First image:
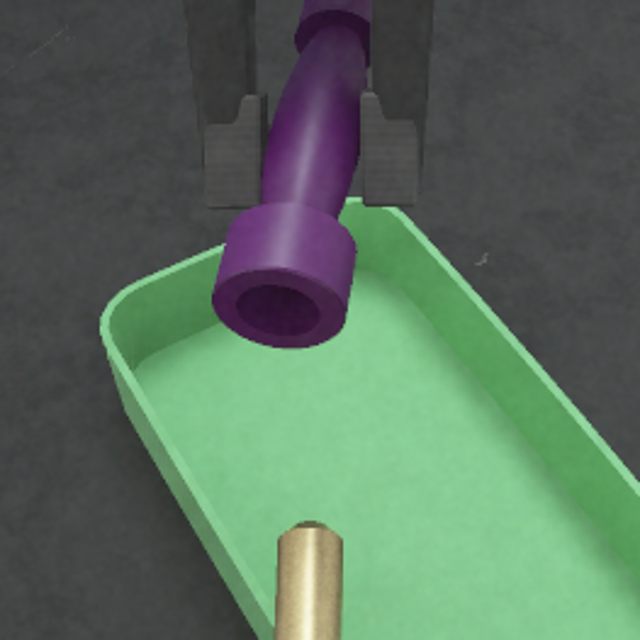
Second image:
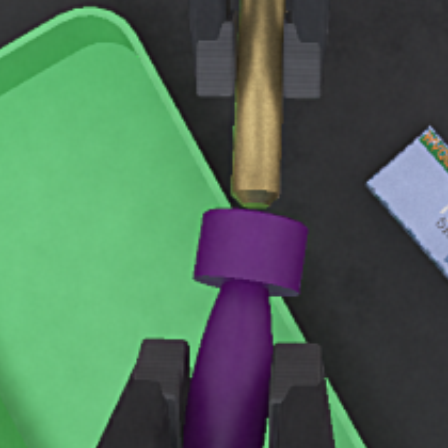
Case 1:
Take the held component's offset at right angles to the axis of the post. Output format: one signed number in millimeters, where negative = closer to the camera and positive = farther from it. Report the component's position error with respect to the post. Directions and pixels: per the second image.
-35.7

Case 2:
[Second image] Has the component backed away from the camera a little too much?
No

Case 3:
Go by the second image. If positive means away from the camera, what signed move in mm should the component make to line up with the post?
+35.7 mm

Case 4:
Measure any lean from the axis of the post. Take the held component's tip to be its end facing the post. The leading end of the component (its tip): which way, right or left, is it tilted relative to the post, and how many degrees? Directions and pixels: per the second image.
Right, 6.6°

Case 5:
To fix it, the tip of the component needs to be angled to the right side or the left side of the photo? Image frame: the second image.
It needs to be angled to the left side.

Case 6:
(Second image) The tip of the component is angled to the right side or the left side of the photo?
It is angled to the right side.
